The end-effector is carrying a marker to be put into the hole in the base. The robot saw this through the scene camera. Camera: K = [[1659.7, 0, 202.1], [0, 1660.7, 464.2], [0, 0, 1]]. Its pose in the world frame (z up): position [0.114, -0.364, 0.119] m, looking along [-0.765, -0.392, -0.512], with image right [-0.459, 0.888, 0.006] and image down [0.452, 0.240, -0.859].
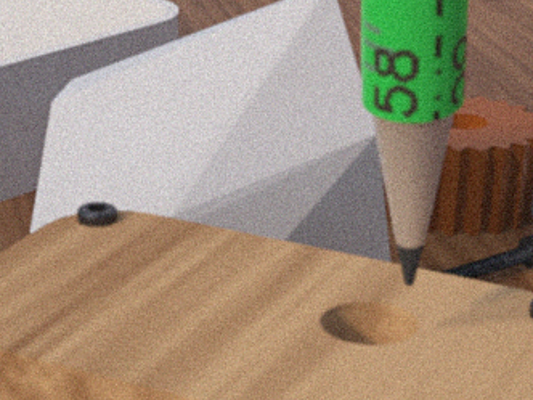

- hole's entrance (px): (369, 322)
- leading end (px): (409, 283)
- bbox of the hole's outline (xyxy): [319, 301, 419, 345]
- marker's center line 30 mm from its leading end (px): (413, 44)
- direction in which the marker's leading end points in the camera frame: [0.06, 0.77, 0.63]
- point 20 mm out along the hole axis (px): (379, 165)
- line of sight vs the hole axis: 64.3°
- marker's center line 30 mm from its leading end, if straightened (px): (428, 28)
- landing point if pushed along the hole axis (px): (405, 337)
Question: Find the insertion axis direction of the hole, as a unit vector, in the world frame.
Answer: [0.00, 0.00, -1.00]
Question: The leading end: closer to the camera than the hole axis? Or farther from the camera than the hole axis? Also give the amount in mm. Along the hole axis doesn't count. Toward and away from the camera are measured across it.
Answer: closer, 3.3 mm
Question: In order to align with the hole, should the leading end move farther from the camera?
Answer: yes
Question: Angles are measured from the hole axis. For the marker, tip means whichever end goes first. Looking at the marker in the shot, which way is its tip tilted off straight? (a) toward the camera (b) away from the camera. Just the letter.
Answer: b
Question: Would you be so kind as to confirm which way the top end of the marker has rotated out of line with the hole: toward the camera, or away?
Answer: Toward
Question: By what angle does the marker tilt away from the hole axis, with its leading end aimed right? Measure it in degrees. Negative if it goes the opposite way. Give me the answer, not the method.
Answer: 2.9
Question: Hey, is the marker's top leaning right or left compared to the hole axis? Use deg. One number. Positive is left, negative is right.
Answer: 2.9
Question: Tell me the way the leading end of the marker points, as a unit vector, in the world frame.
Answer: [-0.17, -0.01, -0.99]
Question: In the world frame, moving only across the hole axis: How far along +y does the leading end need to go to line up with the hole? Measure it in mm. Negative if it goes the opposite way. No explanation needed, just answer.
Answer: -5.3
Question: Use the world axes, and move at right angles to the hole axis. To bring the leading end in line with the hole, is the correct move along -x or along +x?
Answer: -x
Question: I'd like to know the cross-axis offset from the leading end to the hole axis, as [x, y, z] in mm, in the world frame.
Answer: [-1.5, -5.3, 0.0]
